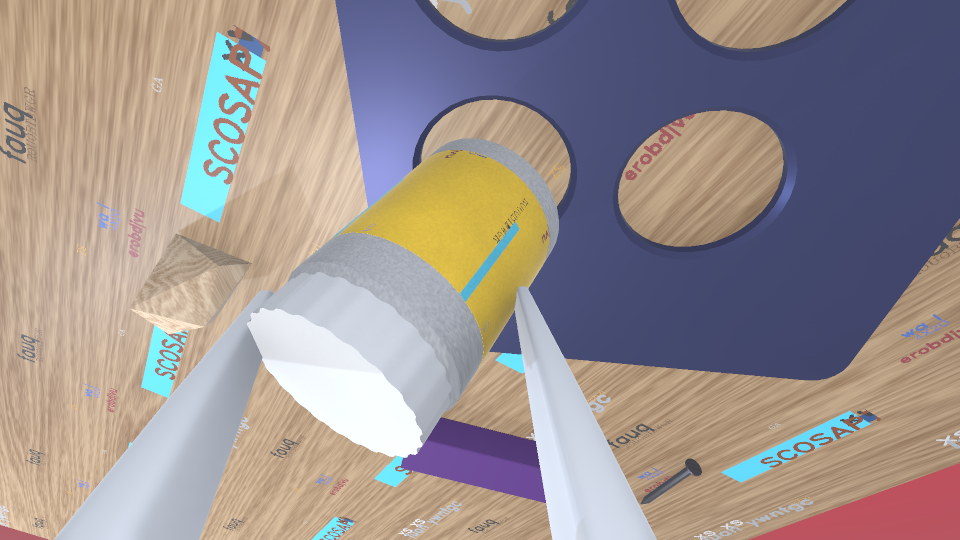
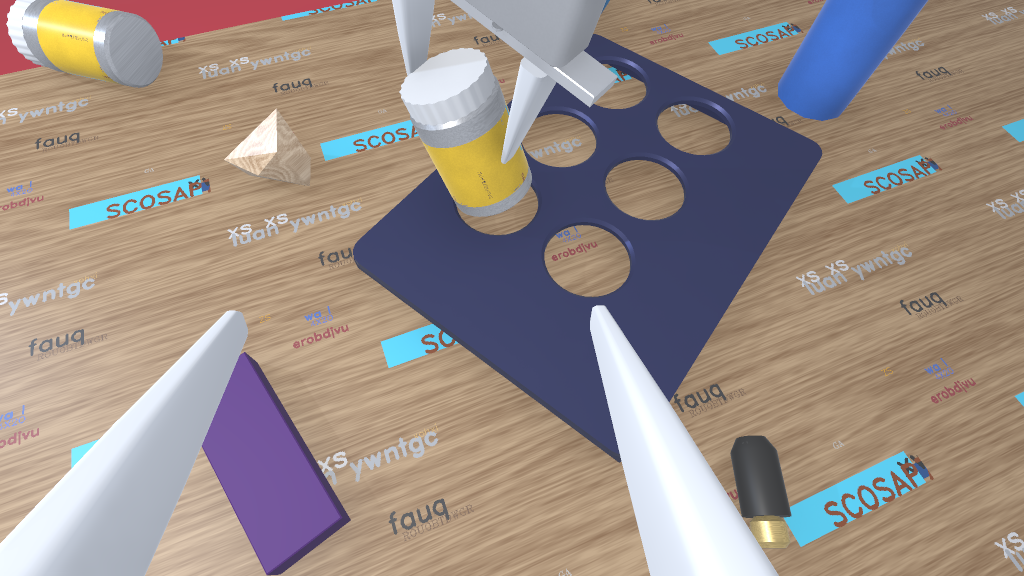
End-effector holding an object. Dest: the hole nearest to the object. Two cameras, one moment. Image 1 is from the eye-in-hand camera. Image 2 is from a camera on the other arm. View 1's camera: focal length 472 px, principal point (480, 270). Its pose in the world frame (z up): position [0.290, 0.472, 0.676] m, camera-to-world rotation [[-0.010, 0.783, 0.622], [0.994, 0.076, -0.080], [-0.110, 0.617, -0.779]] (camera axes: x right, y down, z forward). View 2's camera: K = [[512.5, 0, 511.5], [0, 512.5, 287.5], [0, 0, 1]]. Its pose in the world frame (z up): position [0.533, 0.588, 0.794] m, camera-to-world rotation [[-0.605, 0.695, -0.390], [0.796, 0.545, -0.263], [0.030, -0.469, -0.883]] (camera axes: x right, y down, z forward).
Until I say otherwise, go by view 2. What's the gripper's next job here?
Tilt the object's back end 19.0 degrees right and 10.1 degrees towards the camera, pivoting on its leading end. Move the object 0.002 m right and 0.003 m away from the camera. Then push it straight in.
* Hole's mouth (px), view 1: (493, 178)
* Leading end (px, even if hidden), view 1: (489, 207)
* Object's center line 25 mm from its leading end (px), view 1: (452, 250)
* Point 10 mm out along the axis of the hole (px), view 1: (490, 192)
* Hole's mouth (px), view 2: (497, 198)
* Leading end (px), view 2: (493, 189)
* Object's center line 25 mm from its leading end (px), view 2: (479, 158)
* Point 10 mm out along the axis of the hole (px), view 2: (497, 188)
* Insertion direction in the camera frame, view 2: [-0.03, 0.47, 0.88]
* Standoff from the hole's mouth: 0.013 m
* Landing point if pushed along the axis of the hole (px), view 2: (493, 202)
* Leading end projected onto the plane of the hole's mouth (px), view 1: (492, 188)
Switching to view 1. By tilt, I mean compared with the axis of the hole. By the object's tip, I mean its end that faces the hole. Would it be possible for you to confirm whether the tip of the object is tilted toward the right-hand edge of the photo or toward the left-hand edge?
It is tilted toward the right-hand edge.
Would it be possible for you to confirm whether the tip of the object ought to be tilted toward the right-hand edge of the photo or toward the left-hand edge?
It ought to be tilted toward the left-hand edge.
